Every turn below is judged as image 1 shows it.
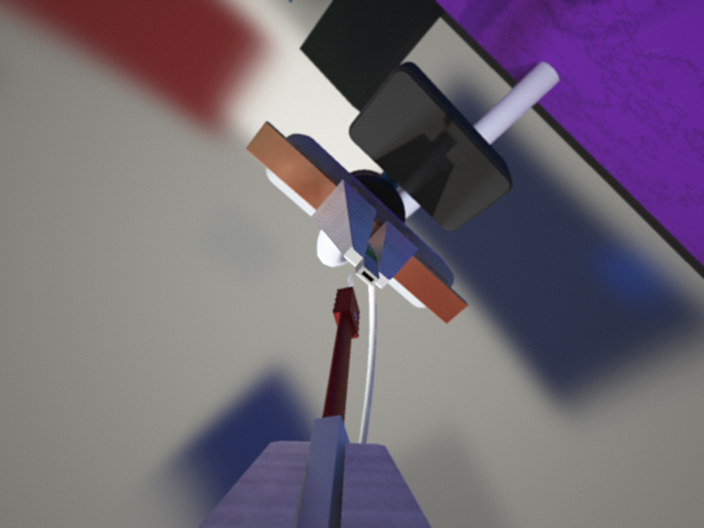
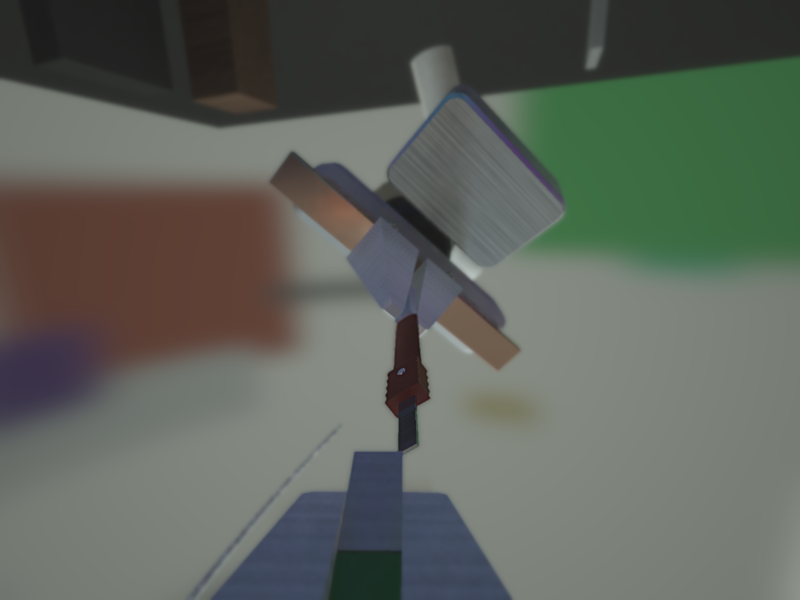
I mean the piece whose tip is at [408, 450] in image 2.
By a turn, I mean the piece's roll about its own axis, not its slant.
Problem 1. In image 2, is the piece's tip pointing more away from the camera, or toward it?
toward

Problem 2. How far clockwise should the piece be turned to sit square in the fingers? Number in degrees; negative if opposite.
14
